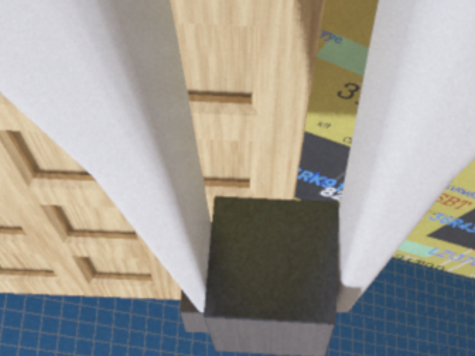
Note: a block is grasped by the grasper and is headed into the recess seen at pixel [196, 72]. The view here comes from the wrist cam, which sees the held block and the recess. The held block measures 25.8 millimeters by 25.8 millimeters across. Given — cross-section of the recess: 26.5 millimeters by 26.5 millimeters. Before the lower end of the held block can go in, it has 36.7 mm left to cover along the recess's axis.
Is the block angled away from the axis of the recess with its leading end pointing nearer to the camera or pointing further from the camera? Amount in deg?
1° nearer
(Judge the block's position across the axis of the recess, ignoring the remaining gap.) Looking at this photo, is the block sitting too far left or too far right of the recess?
It's sitting too far right.
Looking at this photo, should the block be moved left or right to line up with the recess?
It should be moved left.
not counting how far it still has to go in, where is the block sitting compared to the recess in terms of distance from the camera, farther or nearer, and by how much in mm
farther, 3 mm
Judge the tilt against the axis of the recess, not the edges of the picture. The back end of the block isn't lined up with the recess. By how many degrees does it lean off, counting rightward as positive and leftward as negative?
-2°
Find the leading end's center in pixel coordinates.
(276, 225)
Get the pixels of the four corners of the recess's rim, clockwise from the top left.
(130, 27), (254, 33), (252, 111), (147, 106)
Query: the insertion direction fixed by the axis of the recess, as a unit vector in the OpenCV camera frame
[0.03, -0.96, 0.28]
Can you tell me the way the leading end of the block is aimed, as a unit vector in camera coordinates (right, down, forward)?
[0.06, -0.96, 0.26]
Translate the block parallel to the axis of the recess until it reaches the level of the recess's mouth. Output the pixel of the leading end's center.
(280, 86)
